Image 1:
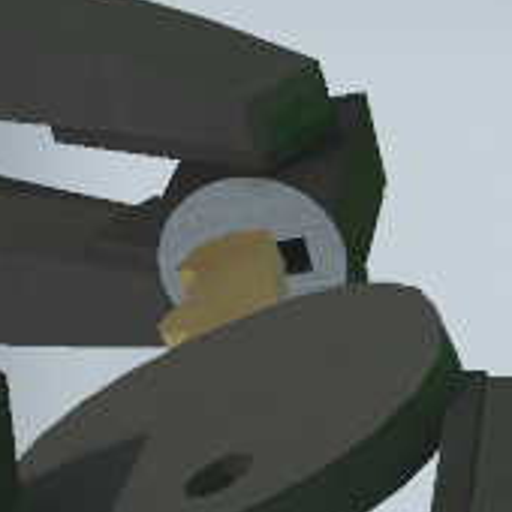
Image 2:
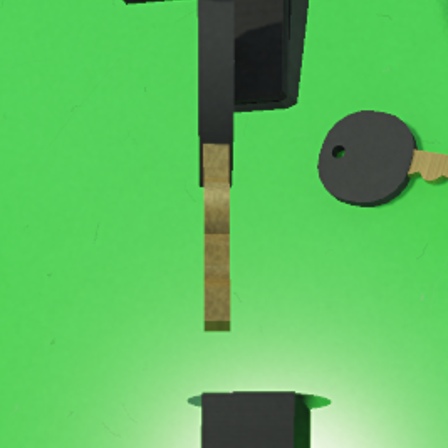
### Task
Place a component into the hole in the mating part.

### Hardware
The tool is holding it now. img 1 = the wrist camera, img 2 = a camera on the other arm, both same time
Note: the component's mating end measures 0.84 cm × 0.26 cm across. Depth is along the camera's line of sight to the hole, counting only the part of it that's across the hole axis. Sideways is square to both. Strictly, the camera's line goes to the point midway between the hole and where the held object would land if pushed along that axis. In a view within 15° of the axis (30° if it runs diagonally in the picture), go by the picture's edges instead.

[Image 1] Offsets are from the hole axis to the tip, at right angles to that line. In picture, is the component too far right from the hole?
No
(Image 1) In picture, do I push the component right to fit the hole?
Yes
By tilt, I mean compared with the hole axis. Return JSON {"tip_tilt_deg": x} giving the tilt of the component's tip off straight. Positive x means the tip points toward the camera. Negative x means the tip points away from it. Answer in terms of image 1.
{"tip_tilt_deg": -10}
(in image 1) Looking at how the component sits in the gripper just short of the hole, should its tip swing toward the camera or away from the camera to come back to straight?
Its tip should swing 10° toward the camera.
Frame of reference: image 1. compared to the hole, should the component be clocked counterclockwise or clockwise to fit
clockwise
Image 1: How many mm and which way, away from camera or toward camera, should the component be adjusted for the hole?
3.8 mm away from the camera.
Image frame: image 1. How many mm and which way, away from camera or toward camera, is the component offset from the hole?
3.8 mm toward the camera.
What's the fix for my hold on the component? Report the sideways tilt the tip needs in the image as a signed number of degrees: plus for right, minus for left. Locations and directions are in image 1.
8°
